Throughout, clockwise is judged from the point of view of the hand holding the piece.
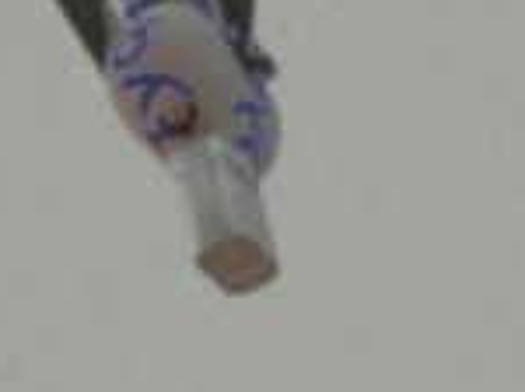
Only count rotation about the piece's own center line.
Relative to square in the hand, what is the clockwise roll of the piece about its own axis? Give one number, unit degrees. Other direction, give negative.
9.7
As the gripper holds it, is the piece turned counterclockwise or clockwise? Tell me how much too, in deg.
clockwise, 9.7°
